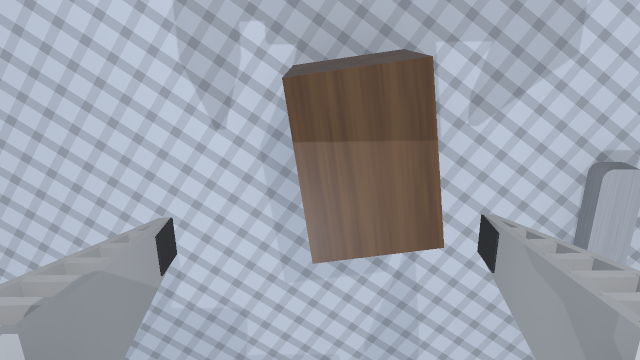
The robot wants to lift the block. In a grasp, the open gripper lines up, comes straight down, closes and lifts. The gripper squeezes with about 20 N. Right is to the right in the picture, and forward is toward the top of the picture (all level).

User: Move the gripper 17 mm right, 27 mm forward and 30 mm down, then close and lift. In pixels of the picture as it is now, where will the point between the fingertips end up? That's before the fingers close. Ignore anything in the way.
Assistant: [370, 134]

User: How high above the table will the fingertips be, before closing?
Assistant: 28 mm

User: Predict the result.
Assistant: It's held firmly, and lifts cleanly.
